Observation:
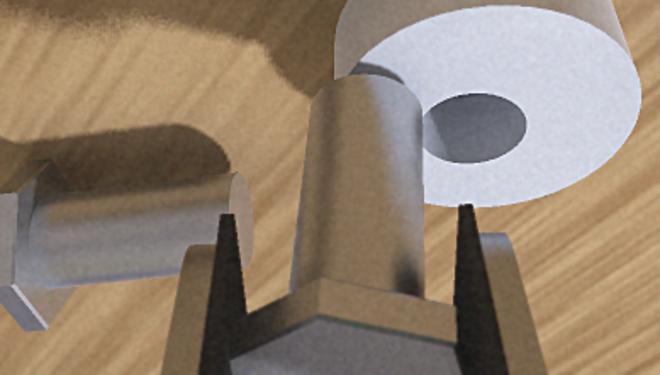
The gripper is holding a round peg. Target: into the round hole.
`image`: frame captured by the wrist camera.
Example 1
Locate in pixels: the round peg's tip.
(366, 113)
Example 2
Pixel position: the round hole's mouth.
(472, 129)
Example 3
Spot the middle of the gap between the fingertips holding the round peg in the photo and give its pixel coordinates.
(348, 261)
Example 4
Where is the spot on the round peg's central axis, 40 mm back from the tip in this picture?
(353, 351)
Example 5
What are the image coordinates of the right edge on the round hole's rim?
(526, 125)
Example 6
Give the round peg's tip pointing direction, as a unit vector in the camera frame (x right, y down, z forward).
[0.05, -0.62, 0.78]
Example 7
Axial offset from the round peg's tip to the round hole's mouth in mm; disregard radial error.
2.3 mm
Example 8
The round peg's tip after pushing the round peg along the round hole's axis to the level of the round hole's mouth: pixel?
(366, 103)
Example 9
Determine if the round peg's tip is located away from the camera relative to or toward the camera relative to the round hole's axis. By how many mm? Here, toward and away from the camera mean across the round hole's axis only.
toward, 8.9 mm
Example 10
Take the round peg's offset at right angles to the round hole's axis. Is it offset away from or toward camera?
Toward
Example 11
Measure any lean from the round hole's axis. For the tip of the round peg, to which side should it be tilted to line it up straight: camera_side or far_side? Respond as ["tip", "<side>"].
["tip", "camera_side"]
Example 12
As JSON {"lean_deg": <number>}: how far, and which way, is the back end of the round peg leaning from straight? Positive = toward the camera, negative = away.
{"lean_deg": 1.9}
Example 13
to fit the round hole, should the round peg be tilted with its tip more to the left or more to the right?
left
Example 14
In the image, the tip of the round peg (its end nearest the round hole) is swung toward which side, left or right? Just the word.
right
